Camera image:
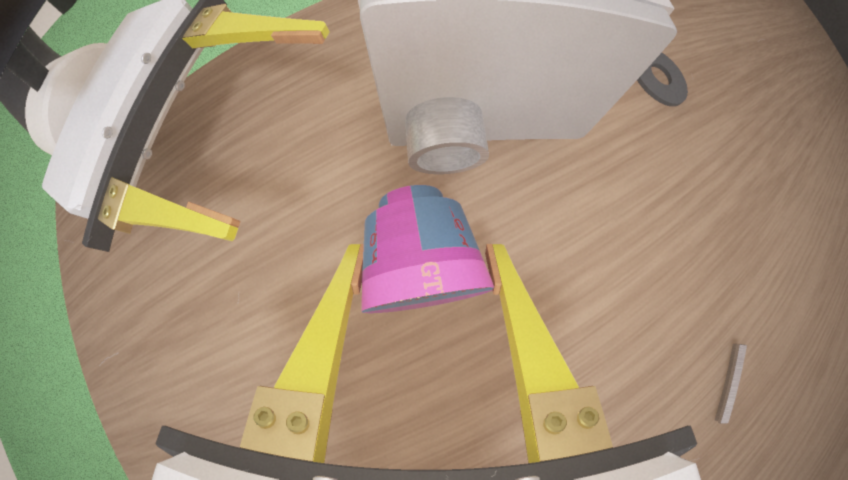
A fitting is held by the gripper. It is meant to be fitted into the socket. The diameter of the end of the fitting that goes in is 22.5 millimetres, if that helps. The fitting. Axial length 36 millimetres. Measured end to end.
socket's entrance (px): [448, 160]
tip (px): [410, 198]
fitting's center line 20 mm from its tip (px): [420, 254]
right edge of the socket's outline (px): [480, 157]
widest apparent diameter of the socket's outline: 63 px
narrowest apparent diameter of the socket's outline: 24 px
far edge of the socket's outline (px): [448, 171]
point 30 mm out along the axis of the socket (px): [457, 242]
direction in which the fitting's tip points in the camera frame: [-0.17, -0.95, 0.26]
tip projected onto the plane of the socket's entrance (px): [407, 163]
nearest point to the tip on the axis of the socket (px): [452, 195]
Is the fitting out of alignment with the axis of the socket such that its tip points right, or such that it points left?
left
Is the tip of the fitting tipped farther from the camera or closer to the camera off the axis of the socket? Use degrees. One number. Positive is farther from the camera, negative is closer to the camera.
6
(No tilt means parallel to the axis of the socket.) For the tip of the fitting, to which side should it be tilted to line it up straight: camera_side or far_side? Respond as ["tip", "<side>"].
["tip", "camera_side"]
